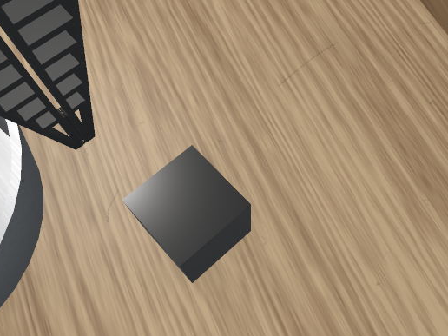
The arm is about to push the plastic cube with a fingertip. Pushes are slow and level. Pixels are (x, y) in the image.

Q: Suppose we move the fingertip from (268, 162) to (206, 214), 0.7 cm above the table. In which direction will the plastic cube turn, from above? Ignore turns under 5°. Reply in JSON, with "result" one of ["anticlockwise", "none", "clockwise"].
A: {"result": "none"}
